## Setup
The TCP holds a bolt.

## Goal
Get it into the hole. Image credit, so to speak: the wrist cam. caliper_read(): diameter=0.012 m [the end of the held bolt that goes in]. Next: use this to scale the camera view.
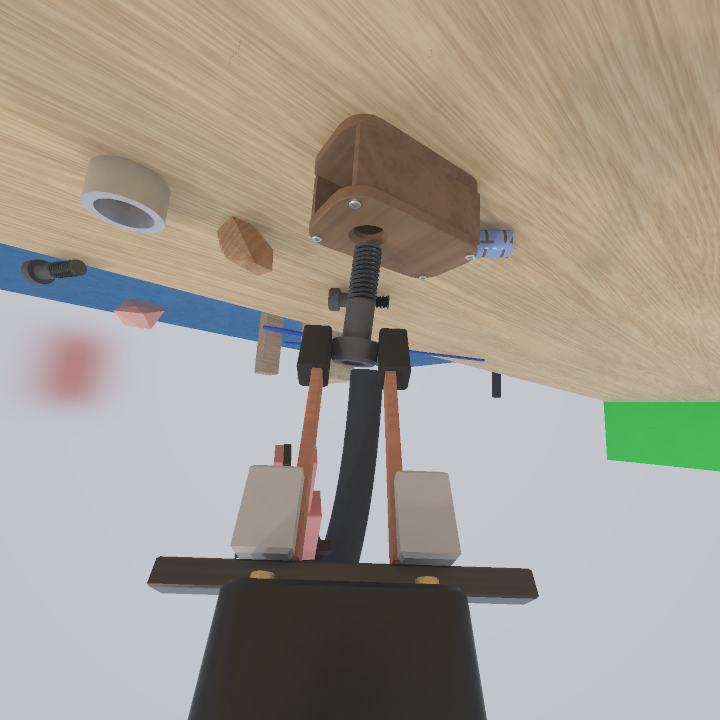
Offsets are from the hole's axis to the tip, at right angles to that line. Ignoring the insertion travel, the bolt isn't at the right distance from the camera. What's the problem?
It's too far from the camera.

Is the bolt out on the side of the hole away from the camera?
Yes

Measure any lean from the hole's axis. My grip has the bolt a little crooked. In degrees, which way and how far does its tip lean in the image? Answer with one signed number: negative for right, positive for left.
-4°
